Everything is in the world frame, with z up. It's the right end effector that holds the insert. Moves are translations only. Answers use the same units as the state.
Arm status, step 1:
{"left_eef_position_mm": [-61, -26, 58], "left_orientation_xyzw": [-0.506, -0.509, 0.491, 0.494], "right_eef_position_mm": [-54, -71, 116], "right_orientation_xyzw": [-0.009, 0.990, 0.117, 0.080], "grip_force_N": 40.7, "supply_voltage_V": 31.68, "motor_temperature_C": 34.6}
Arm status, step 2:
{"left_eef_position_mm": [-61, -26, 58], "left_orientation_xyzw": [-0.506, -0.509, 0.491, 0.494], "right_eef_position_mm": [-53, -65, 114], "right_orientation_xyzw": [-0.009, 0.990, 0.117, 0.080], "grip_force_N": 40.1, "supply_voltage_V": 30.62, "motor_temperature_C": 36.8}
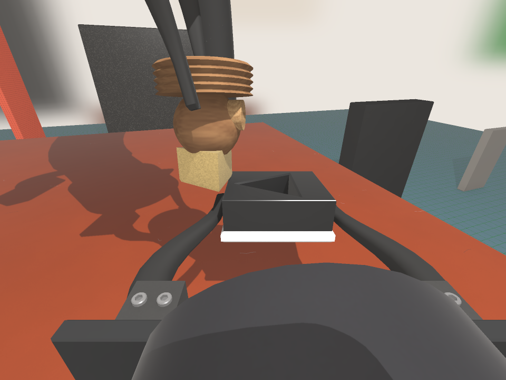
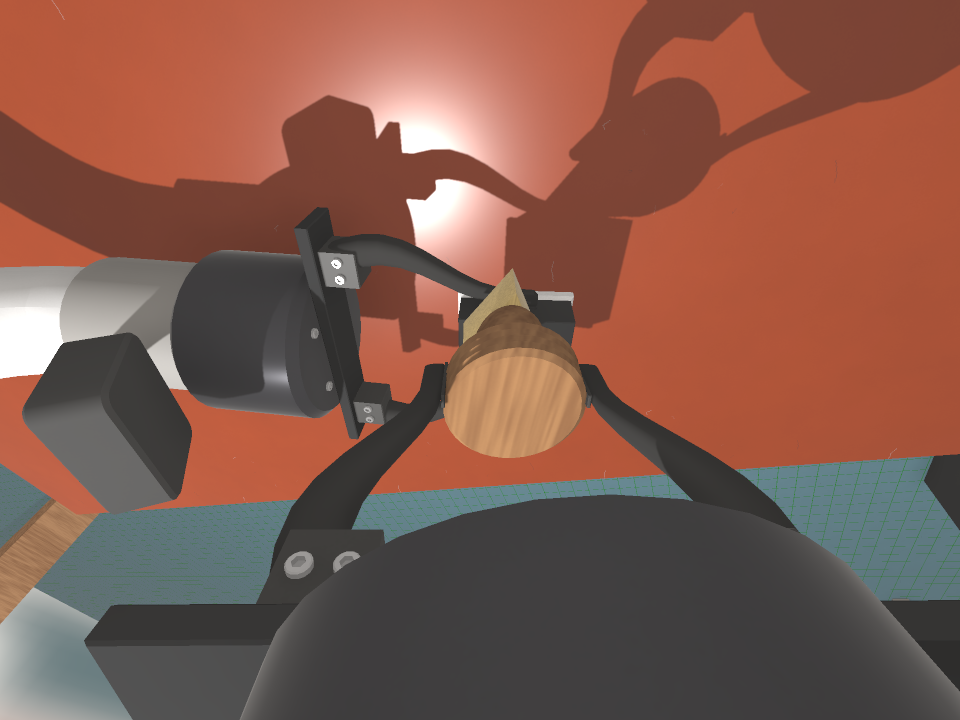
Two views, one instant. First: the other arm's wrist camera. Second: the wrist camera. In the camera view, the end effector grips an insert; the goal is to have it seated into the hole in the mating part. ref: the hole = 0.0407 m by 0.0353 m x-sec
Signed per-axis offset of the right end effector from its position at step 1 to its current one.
[1, 6, -2]
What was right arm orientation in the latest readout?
[-0.009, 0.990, 0.117, 0.080]
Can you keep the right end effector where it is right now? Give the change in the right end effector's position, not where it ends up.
[0, 0, 0]
